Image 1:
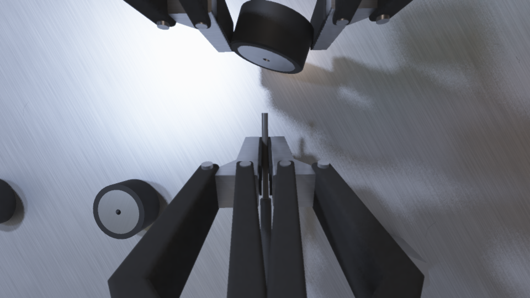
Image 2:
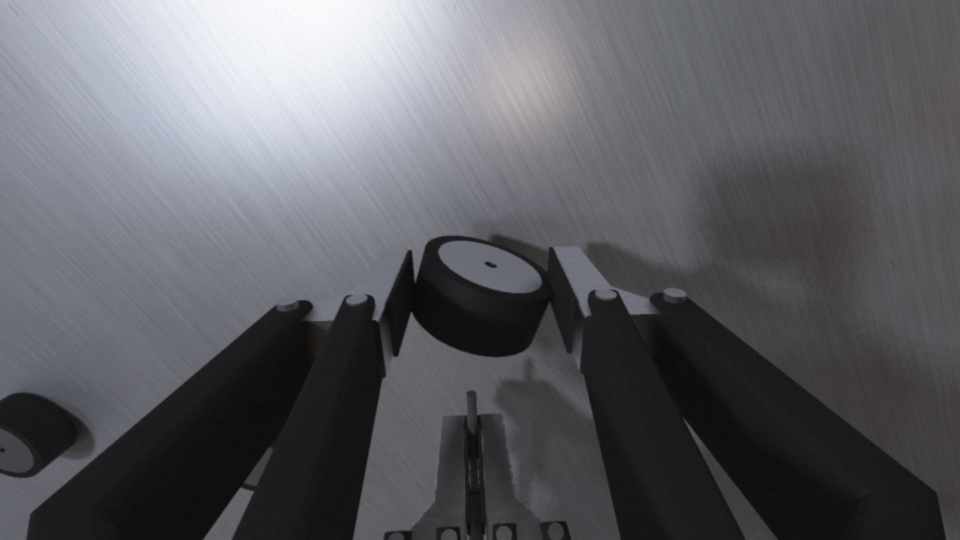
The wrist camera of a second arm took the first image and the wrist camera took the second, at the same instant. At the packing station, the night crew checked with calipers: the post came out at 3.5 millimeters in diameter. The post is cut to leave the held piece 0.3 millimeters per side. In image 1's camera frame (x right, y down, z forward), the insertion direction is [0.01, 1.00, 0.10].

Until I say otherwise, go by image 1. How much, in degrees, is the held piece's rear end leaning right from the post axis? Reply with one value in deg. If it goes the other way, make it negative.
18.2

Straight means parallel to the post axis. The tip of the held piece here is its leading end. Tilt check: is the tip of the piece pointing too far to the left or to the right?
left

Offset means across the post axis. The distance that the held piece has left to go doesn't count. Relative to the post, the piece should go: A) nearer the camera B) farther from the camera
A

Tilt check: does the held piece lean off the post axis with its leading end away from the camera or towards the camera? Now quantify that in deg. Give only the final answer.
away, 0.3 degrees

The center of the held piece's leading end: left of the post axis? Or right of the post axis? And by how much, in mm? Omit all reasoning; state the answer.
right, 1 mm

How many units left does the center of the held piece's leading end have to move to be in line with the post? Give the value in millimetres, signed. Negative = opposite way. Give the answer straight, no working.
1
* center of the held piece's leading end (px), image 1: [266, 59]
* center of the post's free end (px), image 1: [264, 113]
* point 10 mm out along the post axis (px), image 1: [264, 93]
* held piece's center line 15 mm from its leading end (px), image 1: [274, 31]
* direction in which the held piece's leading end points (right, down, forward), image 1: [-0.30, 0.95, 0.10]
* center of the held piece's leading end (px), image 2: [472, 318]
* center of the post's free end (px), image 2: [471, 393]
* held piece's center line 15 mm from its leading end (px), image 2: [486, 276]
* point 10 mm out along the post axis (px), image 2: [470, 369]
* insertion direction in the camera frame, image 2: [0.02, 0.91, 0.43]
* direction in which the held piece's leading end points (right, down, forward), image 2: [-0.30, 0.87, 0.40]
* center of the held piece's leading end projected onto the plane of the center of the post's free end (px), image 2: [474, 388]
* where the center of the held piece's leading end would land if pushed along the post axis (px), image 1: [266, 113]

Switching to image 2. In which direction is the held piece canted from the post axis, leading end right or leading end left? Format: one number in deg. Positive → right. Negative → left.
-18.2

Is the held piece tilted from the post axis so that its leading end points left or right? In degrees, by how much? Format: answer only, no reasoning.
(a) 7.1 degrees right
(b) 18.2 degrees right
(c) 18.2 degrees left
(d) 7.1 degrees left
c
